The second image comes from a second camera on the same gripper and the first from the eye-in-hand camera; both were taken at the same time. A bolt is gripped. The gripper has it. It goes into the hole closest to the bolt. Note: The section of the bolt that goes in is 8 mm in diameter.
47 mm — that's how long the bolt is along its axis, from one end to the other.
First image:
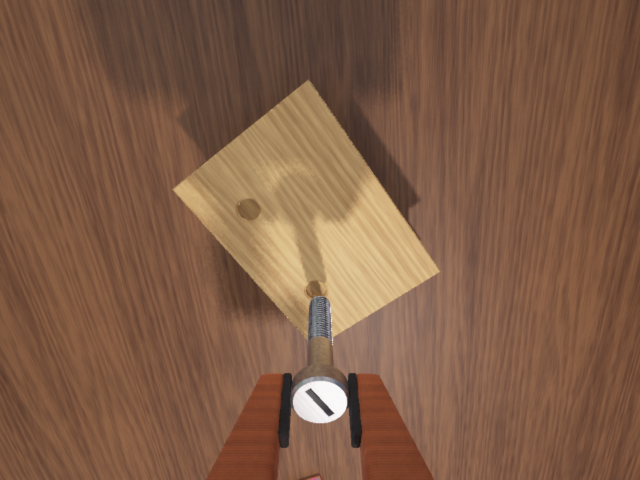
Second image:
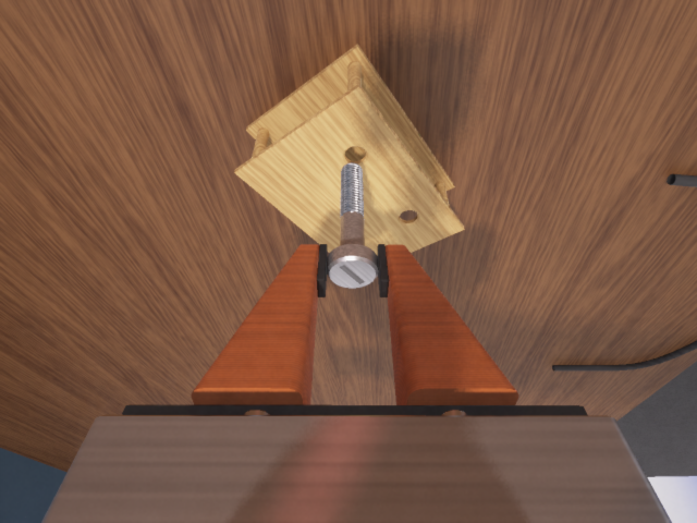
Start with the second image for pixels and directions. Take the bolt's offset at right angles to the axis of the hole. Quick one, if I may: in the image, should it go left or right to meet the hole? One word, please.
right

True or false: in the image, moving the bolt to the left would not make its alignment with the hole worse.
False

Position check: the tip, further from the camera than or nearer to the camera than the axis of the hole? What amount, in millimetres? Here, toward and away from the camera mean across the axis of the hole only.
0.7 mm nearer
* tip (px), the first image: (319, 304)
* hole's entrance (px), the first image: (316, 290)
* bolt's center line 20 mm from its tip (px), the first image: (319, 337)
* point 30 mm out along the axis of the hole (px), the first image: (315, 336)
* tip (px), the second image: (351, 171)
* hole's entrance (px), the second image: (355, 156)
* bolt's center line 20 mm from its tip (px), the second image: (352, 209)
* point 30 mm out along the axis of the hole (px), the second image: (356, 212)
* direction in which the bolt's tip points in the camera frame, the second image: [0.00, -0.78, 0.63]
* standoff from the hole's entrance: 9.3 mm
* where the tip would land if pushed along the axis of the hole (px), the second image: (351, 155)
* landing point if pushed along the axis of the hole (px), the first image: (319, 292)
